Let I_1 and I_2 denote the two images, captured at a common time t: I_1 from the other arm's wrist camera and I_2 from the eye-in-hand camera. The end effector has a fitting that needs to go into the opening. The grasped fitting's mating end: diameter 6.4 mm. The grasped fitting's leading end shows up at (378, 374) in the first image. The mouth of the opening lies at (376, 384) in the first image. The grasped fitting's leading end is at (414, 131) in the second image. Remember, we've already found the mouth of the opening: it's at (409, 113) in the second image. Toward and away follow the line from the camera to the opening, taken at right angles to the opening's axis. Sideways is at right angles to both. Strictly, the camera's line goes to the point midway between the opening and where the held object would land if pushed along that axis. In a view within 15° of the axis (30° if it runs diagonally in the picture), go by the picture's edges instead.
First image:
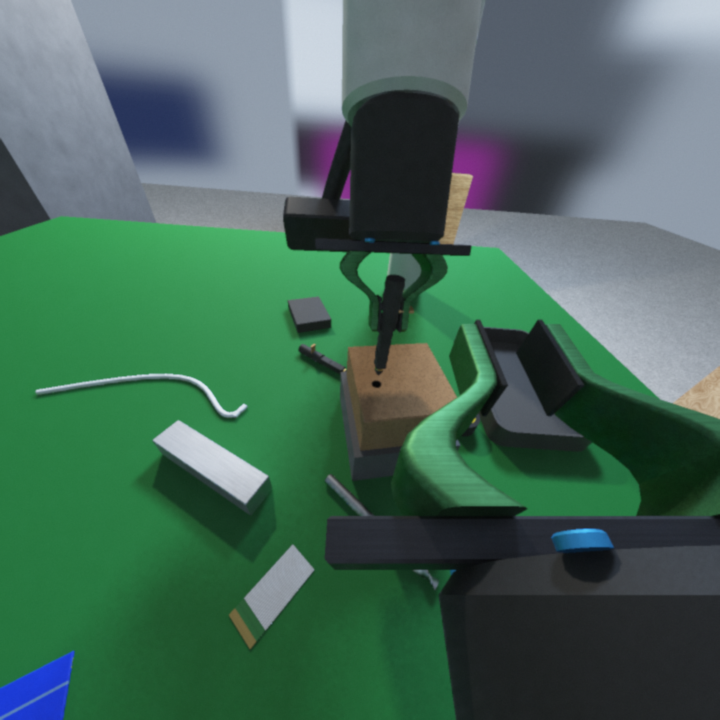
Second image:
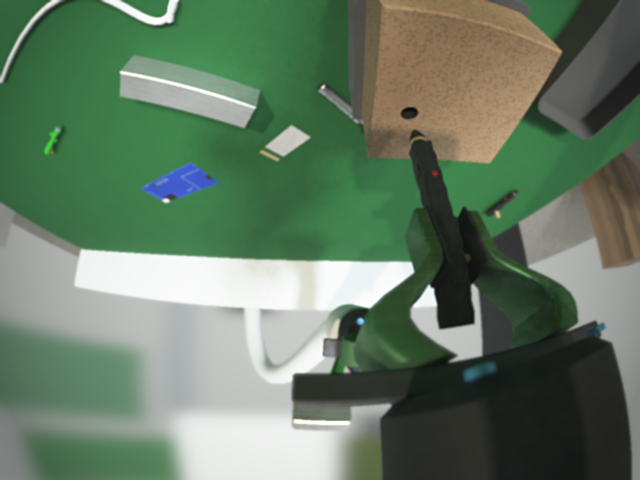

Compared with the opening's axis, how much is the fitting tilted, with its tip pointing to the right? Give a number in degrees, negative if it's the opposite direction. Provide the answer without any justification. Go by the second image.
-2.4

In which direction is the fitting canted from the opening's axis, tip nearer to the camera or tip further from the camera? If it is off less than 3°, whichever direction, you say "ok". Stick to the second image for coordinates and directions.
ok

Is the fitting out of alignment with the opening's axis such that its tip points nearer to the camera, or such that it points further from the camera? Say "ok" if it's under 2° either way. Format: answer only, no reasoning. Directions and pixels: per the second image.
ok
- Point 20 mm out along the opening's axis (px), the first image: (379, 365)
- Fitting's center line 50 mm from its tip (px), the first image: (388, 315)
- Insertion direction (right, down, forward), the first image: [-0.07, 0.75, 0.66]
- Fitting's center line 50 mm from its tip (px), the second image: (445, 249)
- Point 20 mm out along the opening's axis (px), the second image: (419, 148)
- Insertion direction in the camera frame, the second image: [0.00, -0.94, 0.33]
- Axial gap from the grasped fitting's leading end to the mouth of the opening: 10.9 mm
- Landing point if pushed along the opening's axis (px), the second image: (409, 113)
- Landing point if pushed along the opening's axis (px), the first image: (376, 384)

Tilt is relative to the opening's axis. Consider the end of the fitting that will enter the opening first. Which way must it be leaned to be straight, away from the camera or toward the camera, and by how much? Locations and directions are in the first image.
Away from the camera, 2.3°

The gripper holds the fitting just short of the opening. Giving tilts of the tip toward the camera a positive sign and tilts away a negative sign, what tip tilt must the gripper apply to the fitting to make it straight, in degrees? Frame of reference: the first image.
-2.3°

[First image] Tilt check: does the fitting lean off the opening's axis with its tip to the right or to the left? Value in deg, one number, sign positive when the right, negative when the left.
-1.1
